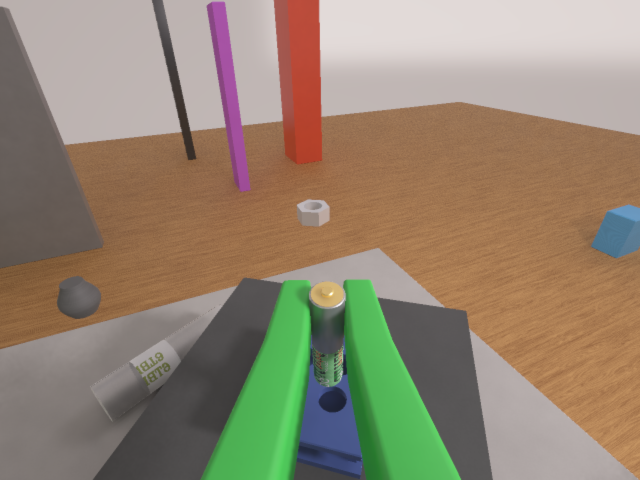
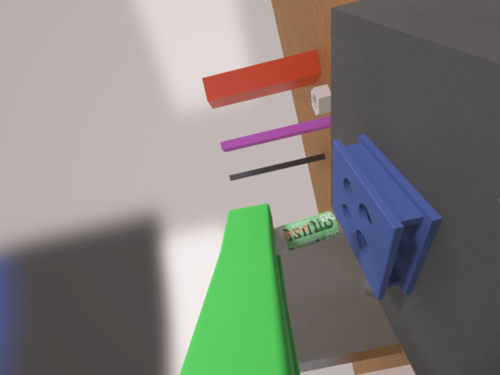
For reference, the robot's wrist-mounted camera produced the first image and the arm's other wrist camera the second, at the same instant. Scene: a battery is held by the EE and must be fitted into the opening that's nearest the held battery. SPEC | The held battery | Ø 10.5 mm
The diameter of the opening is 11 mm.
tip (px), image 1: (328, 373)
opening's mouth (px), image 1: (332, 398)
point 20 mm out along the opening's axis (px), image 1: (332, 363)
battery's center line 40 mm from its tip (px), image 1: (327, 302)
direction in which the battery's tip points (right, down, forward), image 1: [0.02, 0.77, 0.63]
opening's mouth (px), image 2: (364, 216)
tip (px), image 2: (333, 223)
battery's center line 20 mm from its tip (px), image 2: (287, 238)
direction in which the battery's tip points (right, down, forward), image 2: [0.95, -0.28, 0.09]
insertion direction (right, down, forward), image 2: [0.97, -0.22, -0.04]
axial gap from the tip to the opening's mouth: 11.7 mm
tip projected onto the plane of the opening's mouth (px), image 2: (362, 216)
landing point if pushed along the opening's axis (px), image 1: (328, 393)

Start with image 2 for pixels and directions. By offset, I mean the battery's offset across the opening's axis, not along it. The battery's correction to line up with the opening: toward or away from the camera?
Toward

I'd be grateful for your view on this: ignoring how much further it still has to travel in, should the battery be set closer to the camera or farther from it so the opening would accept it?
closer

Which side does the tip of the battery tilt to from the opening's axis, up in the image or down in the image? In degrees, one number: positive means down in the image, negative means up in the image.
-5

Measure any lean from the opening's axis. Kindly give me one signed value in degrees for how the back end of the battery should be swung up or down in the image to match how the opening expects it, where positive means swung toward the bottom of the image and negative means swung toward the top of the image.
-5°

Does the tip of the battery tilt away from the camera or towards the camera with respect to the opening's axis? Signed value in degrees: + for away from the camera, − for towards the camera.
7
